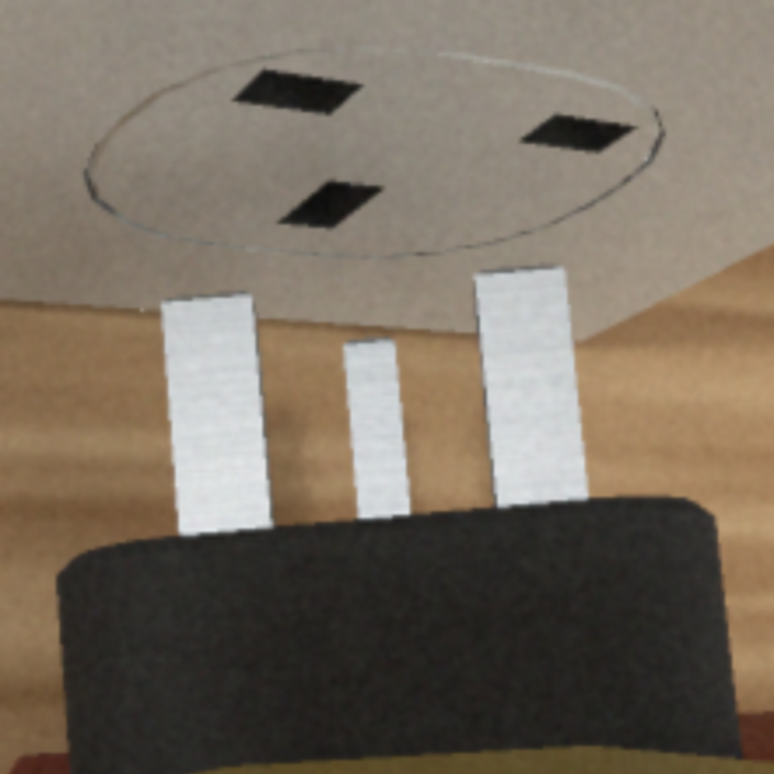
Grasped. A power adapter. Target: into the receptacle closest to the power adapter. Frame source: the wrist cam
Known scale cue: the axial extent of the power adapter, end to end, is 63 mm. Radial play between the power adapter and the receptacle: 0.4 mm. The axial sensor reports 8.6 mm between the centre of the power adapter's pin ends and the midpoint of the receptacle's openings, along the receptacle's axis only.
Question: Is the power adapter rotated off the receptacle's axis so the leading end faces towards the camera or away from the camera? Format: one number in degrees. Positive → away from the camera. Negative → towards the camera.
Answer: -1
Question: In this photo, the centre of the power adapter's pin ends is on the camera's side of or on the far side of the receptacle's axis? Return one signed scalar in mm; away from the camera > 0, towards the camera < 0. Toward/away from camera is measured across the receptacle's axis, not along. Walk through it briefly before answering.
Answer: Leading end at (367, 324), receptacle at (377, 168)
Gap along the axis ≈ 8.6 mm
Pushed straight in, it lands at (356, 216)
Its miss has a component of 45.7 px away from the camera
Scale that way ≈ 4.98 px/mm
Offset = 45.7 / 4.98 = 9.2 mm
Answer: 9.2
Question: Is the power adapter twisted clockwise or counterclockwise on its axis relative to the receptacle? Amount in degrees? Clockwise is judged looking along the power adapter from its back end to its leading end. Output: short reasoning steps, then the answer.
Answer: Across its leading end, its midline runs from (182, 340) to (550, 308)
Matched to the receptacle, that would run from (195, 312) to (521, 335)
So it's rolled about 30° counterclockwise
Answer: 30° counterclockwise
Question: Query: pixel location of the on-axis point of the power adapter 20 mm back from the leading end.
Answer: (390, 582)
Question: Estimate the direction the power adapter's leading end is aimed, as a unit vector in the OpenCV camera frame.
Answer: [-0.09, -0.99, 0.10]
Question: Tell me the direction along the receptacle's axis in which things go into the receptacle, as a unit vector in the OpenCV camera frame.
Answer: [-0.10, -0.99, 0.12]
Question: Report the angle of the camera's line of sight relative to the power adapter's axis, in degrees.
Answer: 74
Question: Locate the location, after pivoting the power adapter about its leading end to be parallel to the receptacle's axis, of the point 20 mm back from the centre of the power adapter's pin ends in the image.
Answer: (392, 581)
